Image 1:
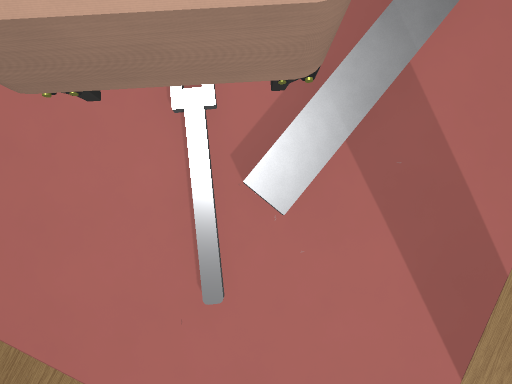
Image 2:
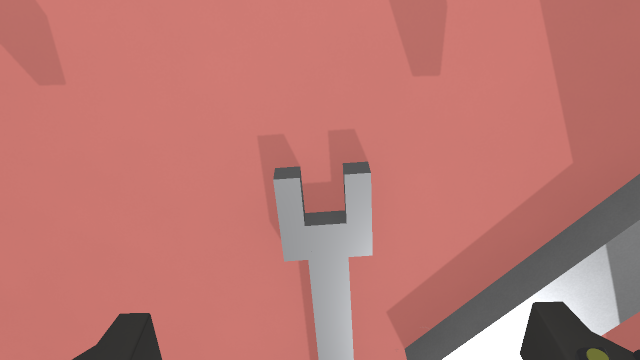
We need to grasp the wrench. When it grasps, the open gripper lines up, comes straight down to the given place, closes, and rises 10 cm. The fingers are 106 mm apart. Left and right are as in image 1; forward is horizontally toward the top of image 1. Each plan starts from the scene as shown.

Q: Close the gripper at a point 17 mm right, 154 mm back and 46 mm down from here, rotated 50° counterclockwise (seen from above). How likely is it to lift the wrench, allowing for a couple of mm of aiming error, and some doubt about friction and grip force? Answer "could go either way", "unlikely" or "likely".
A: unlikely

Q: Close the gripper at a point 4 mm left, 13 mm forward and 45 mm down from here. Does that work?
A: Yes

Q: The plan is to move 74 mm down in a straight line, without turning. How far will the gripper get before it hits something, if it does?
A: About 50 mm

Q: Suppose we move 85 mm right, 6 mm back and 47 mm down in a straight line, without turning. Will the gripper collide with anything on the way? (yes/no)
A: yes

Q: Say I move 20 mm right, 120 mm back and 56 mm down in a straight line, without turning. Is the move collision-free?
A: No
